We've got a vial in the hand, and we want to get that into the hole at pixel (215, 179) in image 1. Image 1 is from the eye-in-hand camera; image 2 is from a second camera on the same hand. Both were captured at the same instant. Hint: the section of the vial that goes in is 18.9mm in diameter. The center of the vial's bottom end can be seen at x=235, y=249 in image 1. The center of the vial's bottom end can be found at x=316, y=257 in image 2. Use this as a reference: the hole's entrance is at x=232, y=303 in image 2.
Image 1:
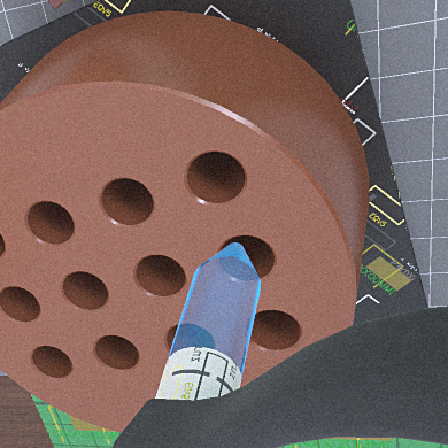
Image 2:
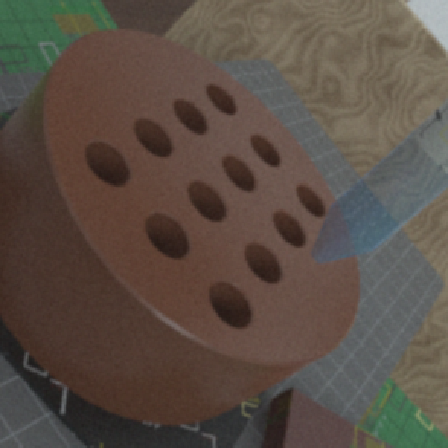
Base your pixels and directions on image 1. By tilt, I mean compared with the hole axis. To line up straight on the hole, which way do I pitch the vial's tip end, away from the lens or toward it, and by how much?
Away from the lens, 2°

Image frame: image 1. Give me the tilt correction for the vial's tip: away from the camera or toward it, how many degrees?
Away from the camera, 2°

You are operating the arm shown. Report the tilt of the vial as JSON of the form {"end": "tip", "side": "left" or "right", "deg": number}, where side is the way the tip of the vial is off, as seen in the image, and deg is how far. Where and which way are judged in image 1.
{"end": "tip", "side": "left", "deg": 2}

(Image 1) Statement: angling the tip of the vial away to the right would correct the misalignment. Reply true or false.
true

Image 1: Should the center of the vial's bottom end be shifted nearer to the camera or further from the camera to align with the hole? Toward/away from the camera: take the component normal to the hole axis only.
Further

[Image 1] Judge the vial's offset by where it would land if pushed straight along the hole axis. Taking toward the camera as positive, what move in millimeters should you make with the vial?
-11 mm
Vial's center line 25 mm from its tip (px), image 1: x=221, y=301
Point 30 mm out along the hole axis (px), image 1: x=197, y=222
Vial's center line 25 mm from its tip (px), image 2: x=370, y=212
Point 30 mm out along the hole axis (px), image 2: x=284, y=266
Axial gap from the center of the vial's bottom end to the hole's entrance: 54 mm
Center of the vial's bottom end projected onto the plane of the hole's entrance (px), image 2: x=214, y=328
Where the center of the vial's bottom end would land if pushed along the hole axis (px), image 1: x=263, y=164

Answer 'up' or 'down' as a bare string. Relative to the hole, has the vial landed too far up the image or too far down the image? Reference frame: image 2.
down

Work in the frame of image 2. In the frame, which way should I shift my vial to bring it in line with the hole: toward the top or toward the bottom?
top
